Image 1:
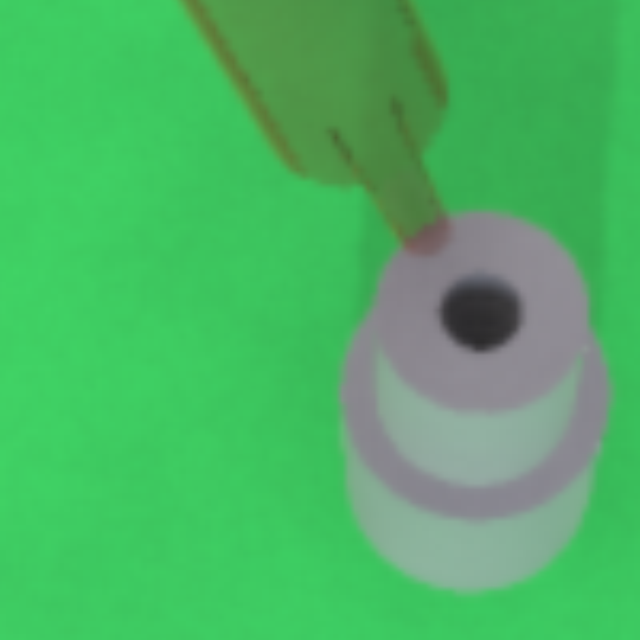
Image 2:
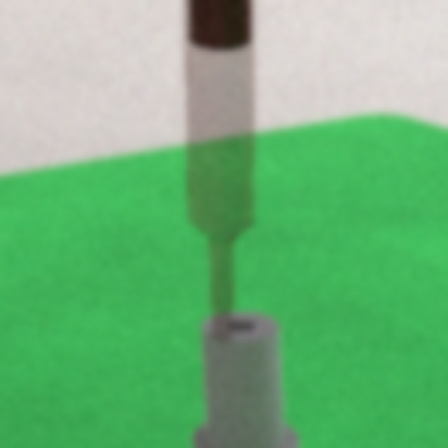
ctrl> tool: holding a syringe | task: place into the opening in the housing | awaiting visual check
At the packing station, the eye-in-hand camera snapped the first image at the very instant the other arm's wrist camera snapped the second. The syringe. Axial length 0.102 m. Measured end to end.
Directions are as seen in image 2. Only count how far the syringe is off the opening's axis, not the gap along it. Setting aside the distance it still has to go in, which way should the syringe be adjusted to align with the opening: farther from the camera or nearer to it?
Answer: Farther
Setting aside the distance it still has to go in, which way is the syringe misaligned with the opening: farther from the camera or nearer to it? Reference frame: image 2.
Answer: Nearer
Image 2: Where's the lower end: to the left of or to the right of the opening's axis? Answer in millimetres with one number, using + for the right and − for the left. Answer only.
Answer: -2.5
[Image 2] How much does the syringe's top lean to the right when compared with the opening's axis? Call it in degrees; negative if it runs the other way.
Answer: +2
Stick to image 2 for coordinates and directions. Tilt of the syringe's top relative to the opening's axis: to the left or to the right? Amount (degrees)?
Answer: right, 2°
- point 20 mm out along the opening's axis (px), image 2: [233, 185]
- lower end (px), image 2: [222, 335]
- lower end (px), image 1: [424, 231]
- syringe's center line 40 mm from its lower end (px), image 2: [219, 64]
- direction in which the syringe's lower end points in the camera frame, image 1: [0.35, 0.35, 0.87]
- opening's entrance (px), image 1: [481, 312]
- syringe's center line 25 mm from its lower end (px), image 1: [320, 39]
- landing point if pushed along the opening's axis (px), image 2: [222, 338]
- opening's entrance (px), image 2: [240, 325]
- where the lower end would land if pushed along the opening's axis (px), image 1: [424, 234]
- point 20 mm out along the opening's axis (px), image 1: [491, 190]
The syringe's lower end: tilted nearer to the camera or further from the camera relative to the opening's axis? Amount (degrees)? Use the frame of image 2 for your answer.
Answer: further, 12°
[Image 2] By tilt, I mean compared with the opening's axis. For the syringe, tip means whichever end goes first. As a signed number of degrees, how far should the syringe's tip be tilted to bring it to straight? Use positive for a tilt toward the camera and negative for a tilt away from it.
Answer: +12°
